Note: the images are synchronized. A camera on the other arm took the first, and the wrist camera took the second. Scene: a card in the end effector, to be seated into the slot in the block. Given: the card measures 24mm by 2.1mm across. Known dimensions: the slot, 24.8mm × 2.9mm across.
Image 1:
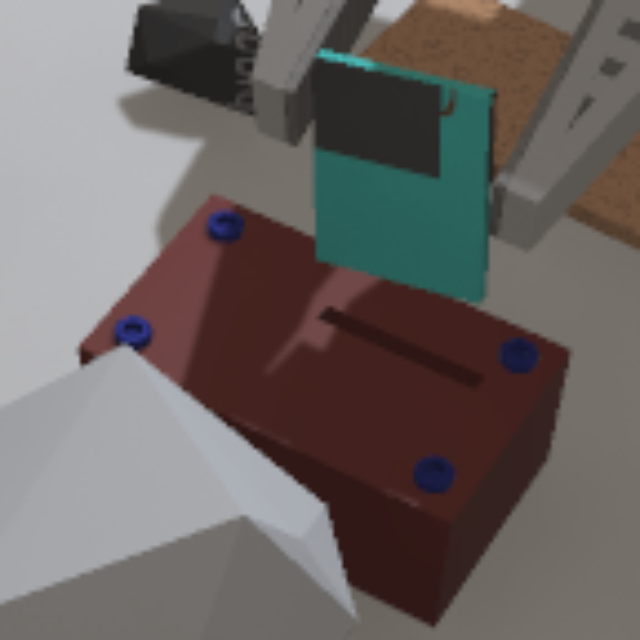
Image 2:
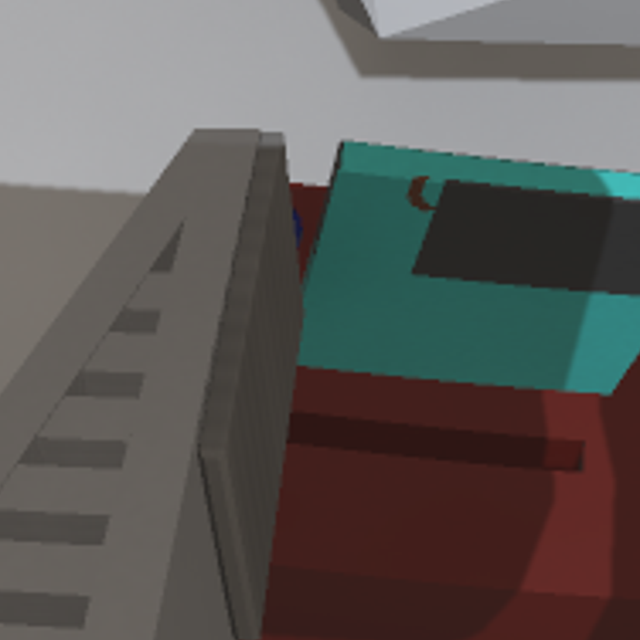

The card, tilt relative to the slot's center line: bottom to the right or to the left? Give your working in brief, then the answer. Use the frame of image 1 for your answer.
Bottom at (399, 278)
30 mm back along its center line: (402, 86)
If it were straight, that would be at (419, 108)
The difference has a component of 19.1 px to the left
At about 8.15 px/mm, that's 19.1 / 8.15 = 2.3 mm
Its back end leans asin(2.3 / 30) = 4° that way, so its bottom points to the right
=> Right
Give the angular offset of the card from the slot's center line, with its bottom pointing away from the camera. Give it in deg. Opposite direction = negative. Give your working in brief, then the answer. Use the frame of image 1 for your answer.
If it were straight, the card would be seen about 44° from end-on
It's seen about 52° from end-on
Its back end leans 52 - 44 = 8° further from the camera, so its bottom points nearer to the camera
=> -8
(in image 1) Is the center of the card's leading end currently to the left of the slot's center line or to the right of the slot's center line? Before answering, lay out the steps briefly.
Bottom at (399, 278), slot at (400, 347)
Gap along the axis ≈ 13.0 mm
Pushed straight in, it lands at (392, 343)
Its miss has a component of 8.3 px to the left
Scale that way ≈ 7.25 px/mm
Offset = 8.3 / 7.25 = 1.1 mm
=> Left
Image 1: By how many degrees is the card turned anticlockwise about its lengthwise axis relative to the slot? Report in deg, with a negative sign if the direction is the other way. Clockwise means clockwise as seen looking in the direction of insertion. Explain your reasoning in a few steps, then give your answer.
Across its bottom, its midline runs from (318, 256) to (483, 301)
Matched to the slot, that would run from (321, 252) to (480, 304)
So it's rolled about 4° anticlockwise
=> 4
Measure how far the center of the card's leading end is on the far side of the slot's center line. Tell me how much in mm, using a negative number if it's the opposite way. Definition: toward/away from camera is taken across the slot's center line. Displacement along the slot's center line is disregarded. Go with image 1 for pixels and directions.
0.5
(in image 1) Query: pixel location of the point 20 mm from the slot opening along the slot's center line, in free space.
(412, 244)
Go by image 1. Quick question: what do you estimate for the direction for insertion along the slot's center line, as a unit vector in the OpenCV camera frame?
[0.01, 0.61, 0.79]
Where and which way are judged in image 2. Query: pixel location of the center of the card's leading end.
(450, 369)
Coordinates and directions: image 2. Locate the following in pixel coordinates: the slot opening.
(426, 442)
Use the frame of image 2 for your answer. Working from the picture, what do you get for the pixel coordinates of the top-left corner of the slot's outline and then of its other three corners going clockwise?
(272, 408), (584, 440), (583, 473), (267, 440)
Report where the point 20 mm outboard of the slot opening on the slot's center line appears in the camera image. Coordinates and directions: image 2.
(437, 322)
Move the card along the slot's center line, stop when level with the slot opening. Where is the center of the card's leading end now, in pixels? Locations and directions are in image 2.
(442, 443)
